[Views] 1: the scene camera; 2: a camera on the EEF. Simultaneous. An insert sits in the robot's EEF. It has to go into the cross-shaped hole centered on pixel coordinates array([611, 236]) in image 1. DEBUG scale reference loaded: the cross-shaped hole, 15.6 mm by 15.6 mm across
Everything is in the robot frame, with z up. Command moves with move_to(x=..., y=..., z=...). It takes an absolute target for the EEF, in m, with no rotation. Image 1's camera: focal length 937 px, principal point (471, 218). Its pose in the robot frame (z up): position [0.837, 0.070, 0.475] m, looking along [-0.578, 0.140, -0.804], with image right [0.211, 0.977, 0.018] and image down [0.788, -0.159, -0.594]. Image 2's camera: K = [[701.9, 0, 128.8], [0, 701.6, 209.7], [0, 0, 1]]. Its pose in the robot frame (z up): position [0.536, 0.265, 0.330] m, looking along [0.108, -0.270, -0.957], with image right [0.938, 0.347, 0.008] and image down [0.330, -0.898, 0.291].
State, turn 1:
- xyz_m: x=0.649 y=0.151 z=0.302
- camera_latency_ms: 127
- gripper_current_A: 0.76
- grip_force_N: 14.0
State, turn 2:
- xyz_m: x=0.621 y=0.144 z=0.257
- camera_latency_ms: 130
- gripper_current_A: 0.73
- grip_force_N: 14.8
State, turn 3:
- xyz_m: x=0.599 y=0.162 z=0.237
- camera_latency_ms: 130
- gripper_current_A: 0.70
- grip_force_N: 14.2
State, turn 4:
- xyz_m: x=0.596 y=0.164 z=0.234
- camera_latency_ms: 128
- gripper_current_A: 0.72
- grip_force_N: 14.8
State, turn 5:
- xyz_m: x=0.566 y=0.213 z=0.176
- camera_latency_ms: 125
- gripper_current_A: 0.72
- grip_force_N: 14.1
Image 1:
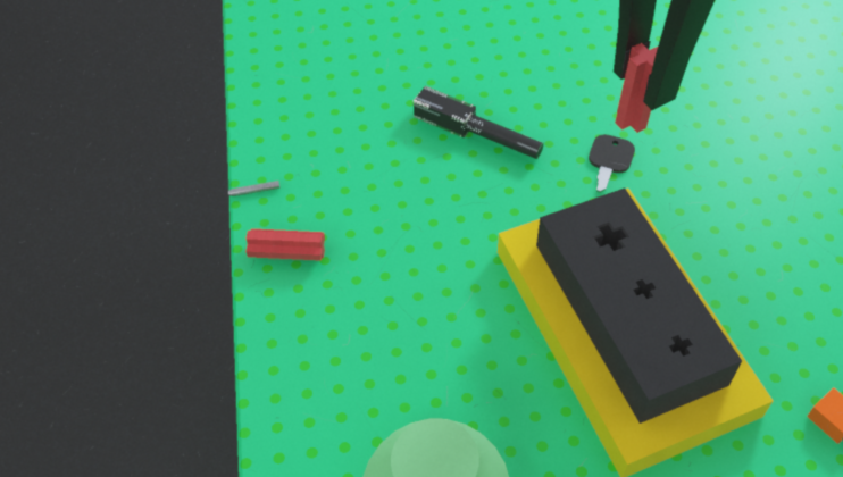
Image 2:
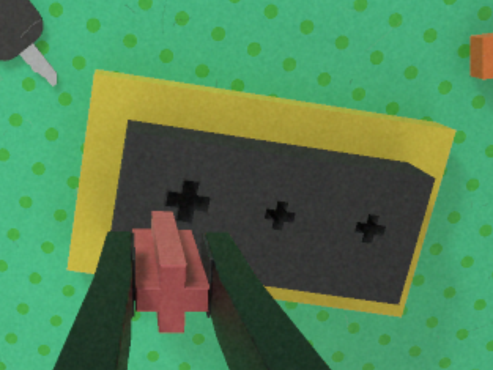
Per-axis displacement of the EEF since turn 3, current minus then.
x=-0.033 y=0.051 z=-0.061
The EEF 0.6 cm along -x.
move_to(x=0.560, y=0.213, z=0.176)
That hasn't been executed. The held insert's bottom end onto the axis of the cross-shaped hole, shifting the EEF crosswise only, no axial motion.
move_to(x=0.582, y=0.208, z=0.176)
